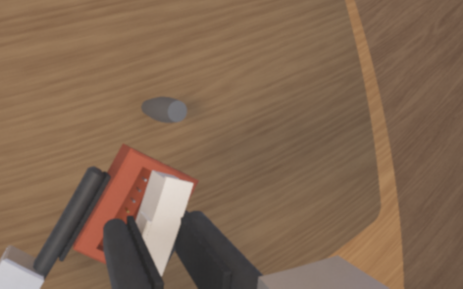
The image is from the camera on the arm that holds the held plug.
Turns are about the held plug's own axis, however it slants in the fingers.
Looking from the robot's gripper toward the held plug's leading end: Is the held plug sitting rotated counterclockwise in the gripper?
No
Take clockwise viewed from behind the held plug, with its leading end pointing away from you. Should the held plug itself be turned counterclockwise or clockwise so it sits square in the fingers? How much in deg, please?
Counterclockwise, 19°
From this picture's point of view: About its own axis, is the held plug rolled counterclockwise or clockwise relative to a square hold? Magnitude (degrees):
Clockwise, 19°
